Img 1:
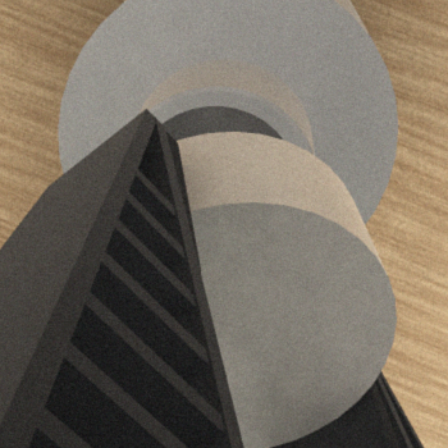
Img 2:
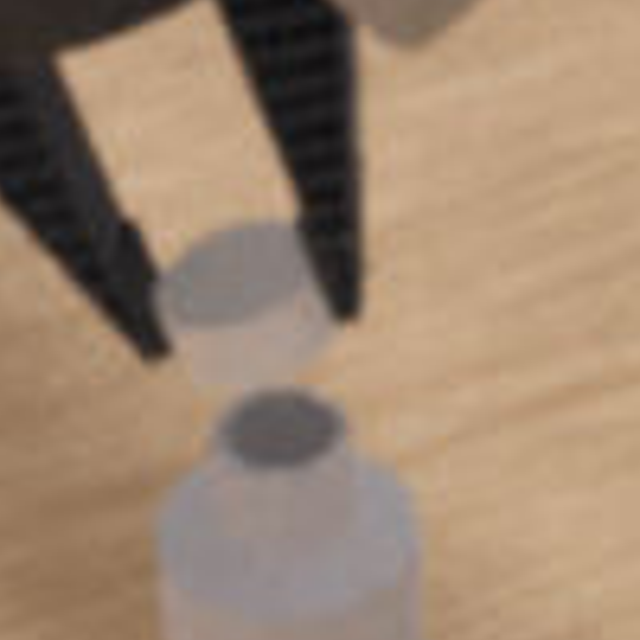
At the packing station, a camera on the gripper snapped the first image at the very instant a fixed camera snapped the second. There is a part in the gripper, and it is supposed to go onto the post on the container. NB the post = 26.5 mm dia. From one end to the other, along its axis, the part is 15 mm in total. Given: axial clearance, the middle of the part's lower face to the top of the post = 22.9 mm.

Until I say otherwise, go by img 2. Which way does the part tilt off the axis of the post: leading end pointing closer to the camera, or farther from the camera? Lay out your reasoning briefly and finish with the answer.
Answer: Leading end at (262, 336)
10 mm back along its center line: (244, 293)
If it were straight, that would be at (259, 292)
The difference has a component of 1.3 px farther from the camera
At about 3.47 px/mm, that's 1.3 / 3.47 = 0.4 mm
Its rear end leans asin(0.4 / 10) = 2° that way, so its leading end points closer to the camera
Answer: Closer

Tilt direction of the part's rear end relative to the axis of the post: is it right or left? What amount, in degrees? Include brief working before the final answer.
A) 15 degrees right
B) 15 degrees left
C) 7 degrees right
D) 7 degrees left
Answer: Leading end at (262, 336)
10 mm back along its center line: (244, 293)
If it were straight, that would be at (259, 292)
The difference has a component of 14.8 px left
At about 5.64 px/mm, that's 14.8 / 5.64 = 2.6 mm
Its rear end leans asin(2.6 / 10) = 15° that way, so its leading end points right
Answer: B

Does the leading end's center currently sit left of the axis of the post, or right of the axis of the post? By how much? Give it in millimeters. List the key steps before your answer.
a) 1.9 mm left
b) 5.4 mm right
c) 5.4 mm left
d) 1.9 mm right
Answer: Leading end at (262, 336), post at (280, 430)
Gap along the axis ≈ 22.9 mm
Pushed straight on, it lands at (270, 433)
Its miss has a component of 10.2 px left
Scale that way ≈ 5.4 px/mm
Offset = 10.2 / 5.4 = 1.9 mm
Answer: a

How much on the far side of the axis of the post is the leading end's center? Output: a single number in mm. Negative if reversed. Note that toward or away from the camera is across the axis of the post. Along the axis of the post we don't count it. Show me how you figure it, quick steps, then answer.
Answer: Img 2: leading end at (262, 336), post at (280, 430)
Img 1: leading end at (218, 258), post at (213, 188)
Let g be the gap along the axis, d the offset away from img 2's camera, and s the offset to the right in img 2
s ≈ -1.9 mm
In img 2 it looks 17.0 mm out along the axis: 0.76 g + 0.65 d = 17.0
In img 1 it looks 1.9 mm across the axis (right is positive): -0.57 d - 0.82 s = 1.9
Solving: g = 22.9 mm, d = -0.6 mm
Answer: -0.6
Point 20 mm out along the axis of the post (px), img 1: (203, 241)
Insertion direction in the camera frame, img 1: [0.21, -0.40, 0.89]
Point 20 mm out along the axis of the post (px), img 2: (273, 346)
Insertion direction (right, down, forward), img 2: [0.02, 0.71, 0.70]
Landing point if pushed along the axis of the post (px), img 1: (226, 195)

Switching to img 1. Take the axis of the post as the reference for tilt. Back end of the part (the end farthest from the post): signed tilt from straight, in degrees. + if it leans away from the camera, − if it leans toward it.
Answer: 11°

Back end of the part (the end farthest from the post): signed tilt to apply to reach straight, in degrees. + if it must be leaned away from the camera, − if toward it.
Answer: -11°
